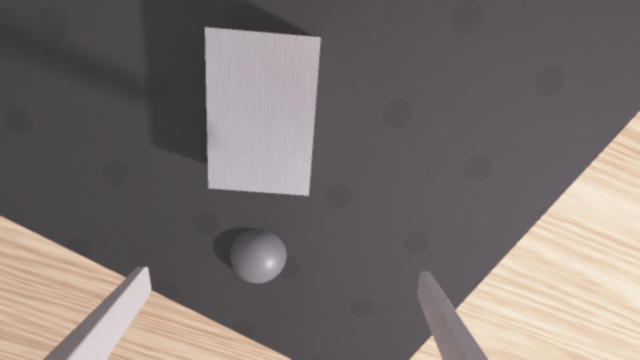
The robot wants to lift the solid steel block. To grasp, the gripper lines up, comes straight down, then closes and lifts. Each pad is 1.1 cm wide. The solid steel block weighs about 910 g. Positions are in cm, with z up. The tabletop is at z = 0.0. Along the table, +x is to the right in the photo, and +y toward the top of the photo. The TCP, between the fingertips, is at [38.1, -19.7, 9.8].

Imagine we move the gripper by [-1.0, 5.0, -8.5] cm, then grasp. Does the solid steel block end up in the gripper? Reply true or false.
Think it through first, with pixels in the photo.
Open fingertips: [185, 99] and [364, 102]
Their height above the table: 1.2 cm
Way in: clear.
The fingers overlap it by 1.8 cm from their tips.
Width at the pads: 5.1 cm
Once gripped, the pads press on it head-on.
Weight: about 910 g
Center of mass: [265, 112], 0.6 cm horizontally from the middle of where it's gripped
The pads can hold that.
Answer: true

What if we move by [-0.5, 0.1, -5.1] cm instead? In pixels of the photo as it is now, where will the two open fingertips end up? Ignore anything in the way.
[185, 212] and [380, 215]
